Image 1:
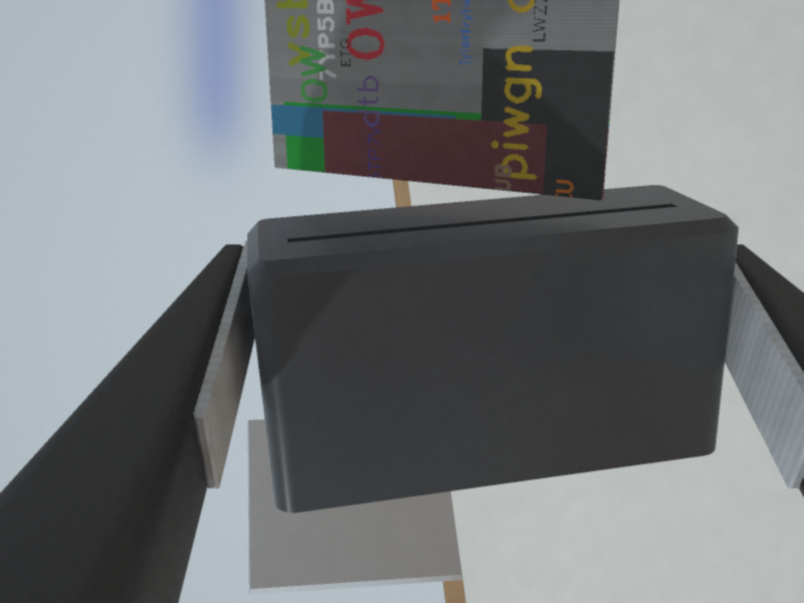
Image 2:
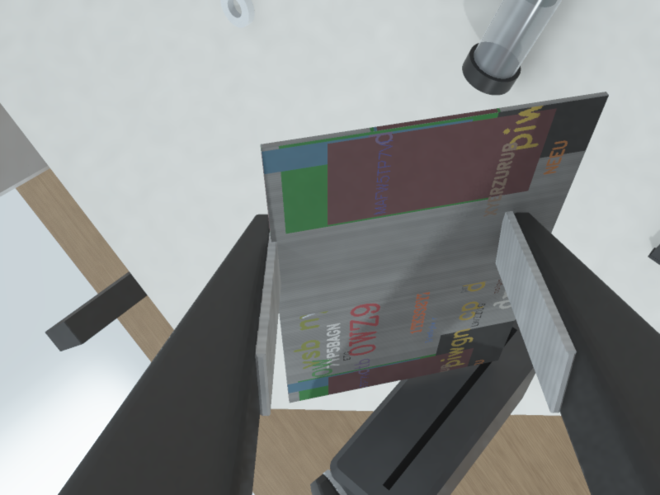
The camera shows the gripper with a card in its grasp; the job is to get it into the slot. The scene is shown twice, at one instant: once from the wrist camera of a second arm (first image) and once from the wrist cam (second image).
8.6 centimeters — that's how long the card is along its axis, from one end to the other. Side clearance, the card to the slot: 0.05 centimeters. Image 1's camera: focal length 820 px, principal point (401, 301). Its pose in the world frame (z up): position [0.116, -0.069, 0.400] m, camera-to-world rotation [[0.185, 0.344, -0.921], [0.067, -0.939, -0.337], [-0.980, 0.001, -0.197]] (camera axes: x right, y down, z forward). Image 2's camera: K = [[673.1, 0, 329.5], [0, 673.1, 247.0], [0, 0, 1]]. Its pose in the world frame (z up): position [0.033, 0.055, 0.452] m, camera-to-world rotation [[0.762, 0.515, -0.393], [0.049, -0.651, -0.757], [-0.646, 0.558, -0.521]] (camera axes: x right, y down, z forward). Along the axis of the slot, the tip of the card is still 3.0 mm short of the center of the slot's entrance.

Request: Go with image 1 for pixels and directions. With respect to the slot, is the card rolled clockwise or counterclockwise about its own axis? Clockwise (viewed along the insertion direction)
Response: clockwise
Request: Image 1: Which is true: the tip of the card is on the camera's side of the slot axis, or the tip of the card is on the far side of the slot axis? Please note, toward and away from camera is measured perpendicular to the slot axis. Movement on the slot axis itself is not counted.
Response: far side
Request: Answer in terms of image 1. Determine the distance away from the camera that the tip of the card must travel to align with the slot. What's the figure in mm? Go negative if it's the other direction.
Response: -12.4
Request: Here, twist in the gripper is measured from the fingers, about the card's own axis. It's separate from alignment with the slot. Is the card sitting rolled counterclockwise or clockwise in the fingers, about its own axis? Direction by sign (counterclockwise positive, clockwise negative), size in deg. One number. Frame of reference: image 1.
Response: 11.9
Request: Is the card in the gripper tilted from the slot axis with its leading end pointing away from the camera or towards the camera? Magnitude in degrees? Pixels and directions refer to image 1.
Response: 0.6° towards
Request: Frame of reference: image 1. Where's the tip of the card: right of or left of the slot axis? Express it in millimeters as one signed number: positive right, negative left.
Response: -9.0
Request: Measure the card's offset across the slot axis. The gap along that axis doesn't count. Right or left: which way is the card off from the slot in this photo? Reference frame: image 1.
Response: It's off to the left.
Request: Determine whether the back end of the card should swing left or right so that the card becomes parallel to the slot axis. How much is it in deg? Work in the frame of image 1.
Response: 2.2° left
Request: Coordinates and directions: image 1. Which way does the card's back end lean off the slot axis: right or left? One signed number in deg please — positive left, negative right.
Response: -2.2
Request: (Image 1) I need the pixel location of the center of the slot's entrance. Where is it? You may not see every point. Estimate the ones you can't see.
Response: (488, 222)
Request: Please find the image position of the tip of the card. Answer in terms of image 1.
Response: (424, 182)
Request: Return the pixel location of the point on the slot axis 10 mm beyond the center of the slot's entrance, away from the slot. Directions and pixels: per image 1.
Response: (487, 149)
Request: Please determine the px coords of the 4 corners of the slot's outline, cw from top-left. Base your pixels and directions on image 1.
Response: (290, 238), (669, 203), (675, 207), (290, 242)
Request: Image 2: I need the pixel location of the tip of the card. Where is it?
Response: (395, 380)
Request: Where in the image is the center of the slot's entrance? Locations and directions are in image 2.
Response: (454, 402)
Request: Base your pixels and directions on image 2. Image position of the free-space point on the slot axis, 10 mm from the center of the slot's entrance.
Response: (459, 385)
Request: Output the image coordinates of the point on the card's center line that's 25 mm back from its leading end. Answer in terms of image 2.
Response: (404, 328)
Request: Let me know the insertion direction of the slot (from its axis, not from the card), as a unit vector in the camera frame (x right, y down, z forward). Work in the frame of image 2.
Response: [0.02, 0.58, 0.81]
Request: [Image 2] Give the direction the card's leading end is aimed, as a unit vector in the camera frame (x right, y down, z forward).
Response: [0.00, 0.61, 0.79]
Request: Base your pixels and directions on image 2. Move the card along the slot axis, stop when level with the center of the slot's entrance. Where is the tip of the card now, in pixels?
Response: (394, 385)
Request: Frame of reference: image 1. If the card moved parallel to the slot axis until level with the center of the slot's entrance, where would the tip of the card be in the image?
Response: (425, 202)
